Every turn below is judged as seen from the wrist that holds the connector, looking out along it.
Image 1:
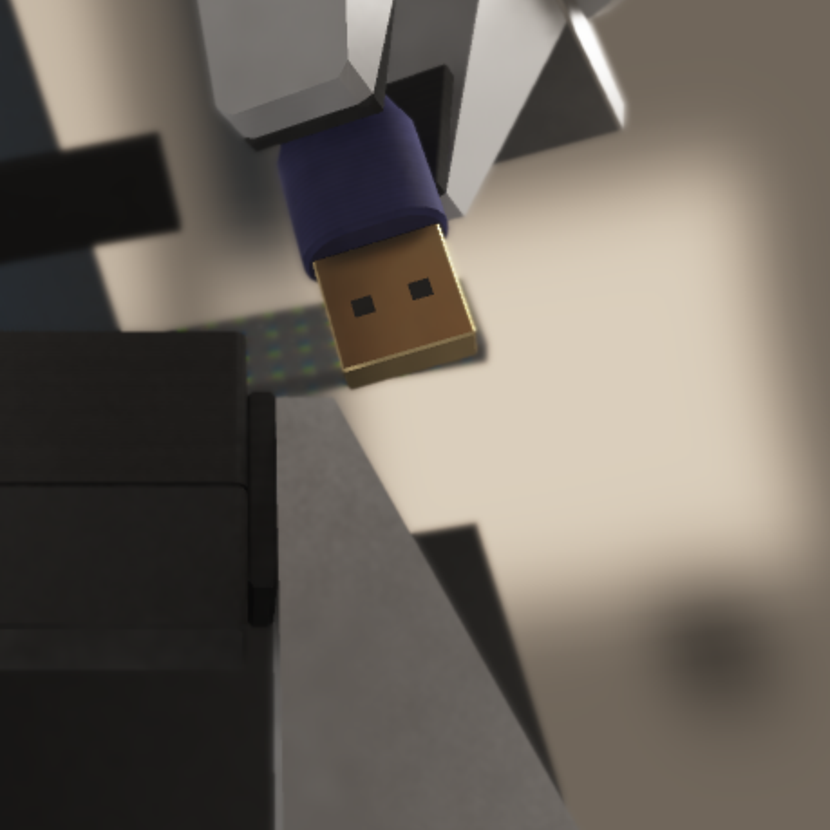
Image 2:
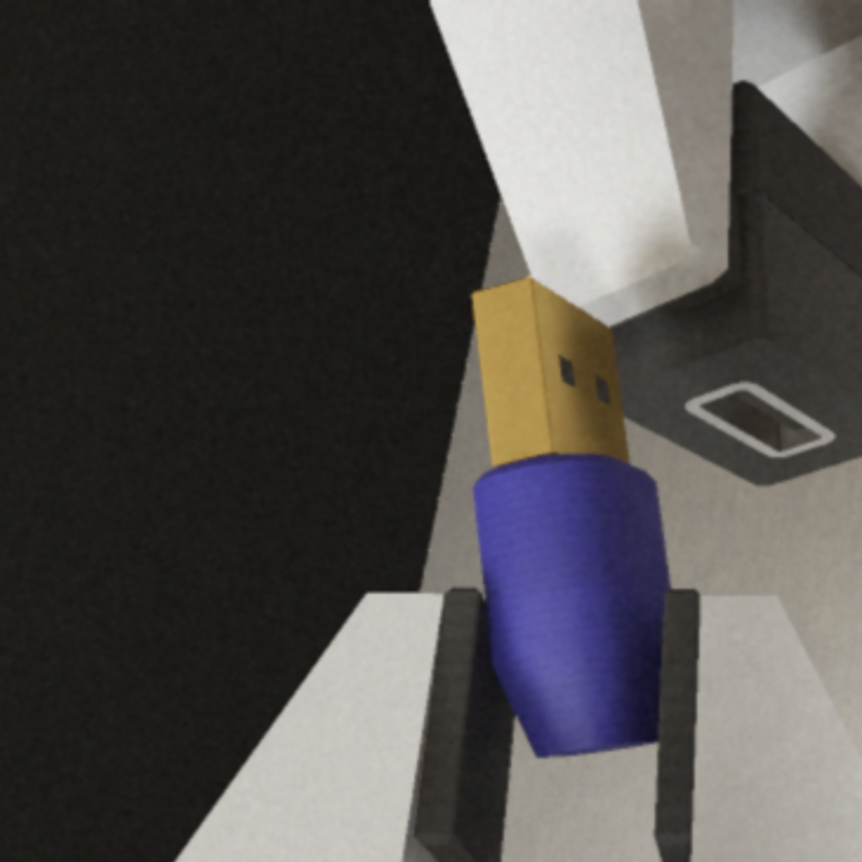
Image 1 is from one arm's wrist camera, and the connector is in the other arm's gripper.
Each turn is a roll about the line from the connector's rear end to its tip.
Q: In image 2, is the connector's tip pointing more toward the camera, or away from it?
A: away
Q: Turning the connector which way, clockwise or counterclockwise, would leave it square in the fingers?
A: clockwise
